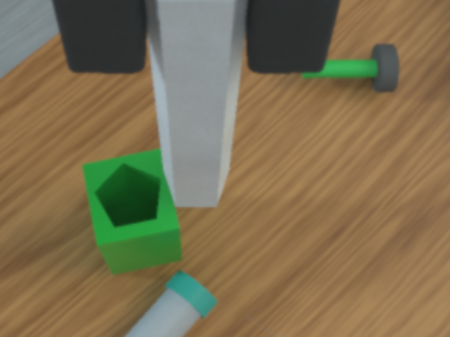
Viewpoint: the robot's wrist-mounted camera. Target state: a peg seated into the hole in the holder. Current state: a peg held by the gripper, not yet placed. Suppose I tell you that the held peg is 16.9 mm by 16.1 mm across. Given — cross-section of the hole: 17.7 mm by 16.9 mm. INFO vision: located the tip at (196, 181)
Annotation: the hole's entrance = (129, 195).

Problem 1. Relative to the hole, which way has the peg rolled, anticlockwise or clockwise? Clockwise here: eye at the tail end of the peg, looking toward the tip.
clockwise

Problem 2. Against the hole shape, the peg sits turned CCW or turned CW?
CW

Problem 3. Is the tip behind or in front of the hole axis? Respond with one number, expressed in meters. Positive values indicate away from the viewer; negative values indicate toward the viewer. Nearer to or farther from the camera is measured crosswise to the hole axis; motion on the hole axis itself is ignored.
+0.0017

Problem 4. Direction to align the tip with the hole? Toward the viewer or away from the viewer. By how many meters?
0.0017 m toward

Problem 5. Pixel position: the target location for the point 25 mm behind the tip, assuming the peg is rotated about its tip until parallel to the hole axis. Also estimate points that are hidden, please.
(196, 147)

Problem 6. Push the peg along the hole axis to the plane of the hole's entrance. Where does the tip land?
(196, 181)

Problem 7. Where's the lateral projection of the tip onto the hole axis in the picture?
(129, 195)
